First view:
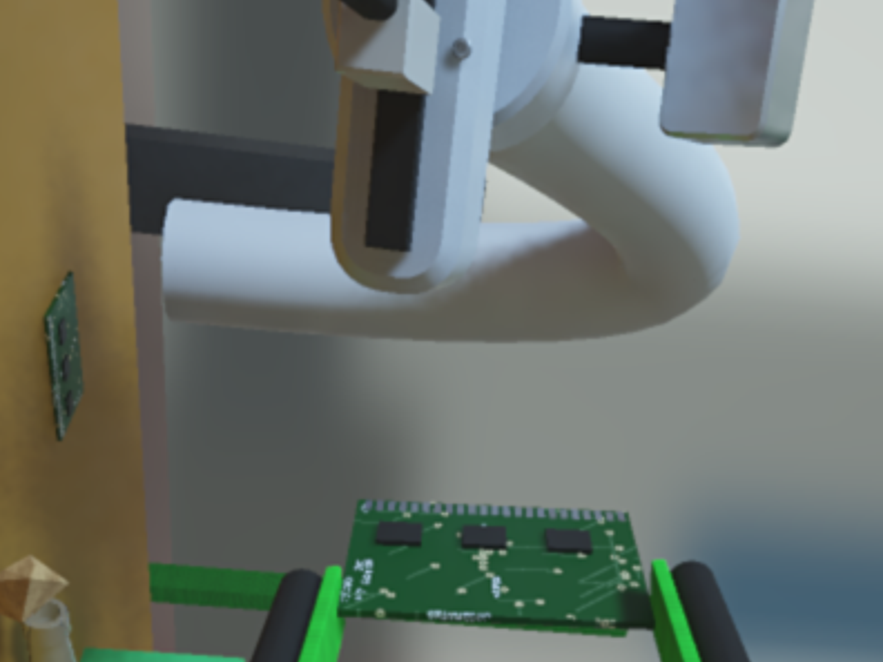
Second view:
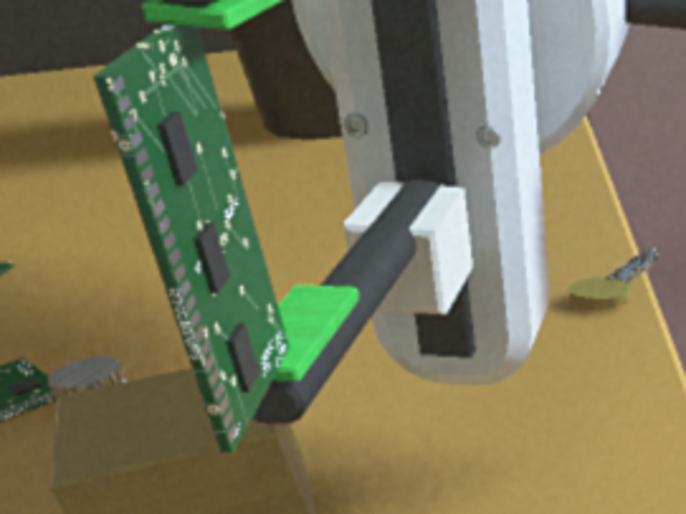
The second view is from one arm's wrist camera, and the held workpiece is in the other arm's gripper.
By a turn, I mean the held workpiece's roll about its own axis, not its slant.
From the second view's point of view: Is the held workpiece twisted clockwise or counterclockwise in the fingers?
Counterclockwise

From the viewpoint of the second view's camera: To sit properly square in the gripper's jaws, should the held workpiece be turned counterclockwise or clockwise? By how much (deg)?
Clockwise, 4.5°
